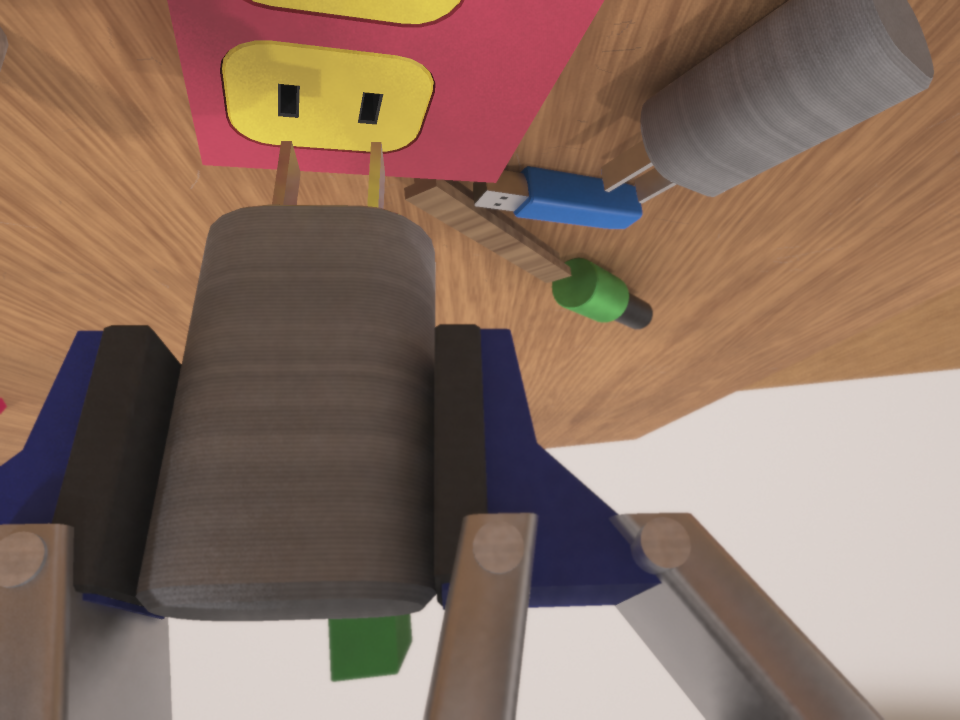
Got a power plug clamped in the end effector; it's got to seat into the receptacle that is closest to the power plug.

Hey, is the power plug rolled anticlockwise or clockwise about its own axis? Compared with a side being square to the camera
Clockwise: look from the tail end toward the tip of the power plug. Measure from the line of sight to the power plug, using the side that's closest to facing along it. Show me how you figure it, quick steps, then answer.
Across its tip, its midline runs from [286, 155] to [383, 156]
Square to the camera, that would run from [285, 147] to [383, 163]
So it's rolled about 12° anticlockwise
Answer: anticlockwise

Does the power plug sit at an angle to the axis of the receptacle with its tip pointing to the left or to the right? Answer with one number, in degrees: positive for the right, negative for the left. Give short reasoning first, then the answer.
Tip at [335, 155]
50 mm back along its center line: [304, 487]
If it were straight, that would be at [354, 499]
The difference has a component of 46.2 px to the left
At about 8.52 px/mm, that's 46.2 / 8.52 = 5.4 mm
Its tail end leans asin(5.4 / 50) = 6° that way, so its tip points to the right
Answer: 6

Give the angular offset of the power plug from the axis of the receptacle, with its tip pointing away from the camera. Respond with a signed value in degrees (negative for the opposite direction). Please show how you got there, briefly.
If it were straight, the power plug would be seen about 58° from end-on
It's seen about 46° from end-on
Its tail end leans 58 - 46 = 12° nearer to the camera, so its tip points further from the camera
Answer: 12

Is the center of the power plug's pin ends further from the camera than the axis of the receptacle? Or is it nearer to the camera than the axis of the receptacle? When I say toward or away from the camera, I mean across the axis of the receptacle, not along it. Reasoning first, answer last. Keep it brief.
Tip at [335, 155], receptacle at [330, 105]
Gap along the axis ≈ 12.2 mm
Pushed straight in, it lands at [331, 84]
Its miss has a component of 20.6 px nearer to the camera
Scale that way ≈ 4.18 px/mm
Offset = 20.6 / 4.18 = 4.9 mm
Answer: nearer

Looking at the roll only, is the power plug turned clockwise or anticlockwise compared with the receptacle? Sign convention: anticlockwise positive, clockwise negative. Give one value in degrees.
13

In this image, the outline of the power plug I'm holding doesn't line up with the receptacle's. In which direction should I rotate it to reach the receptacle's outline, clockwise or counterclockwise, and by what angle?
Clockwise, 13°.
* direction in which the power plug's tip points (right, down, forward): [-0.03, -0.89, 0.45]
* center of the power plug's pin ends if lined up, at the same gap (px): [333, 173]
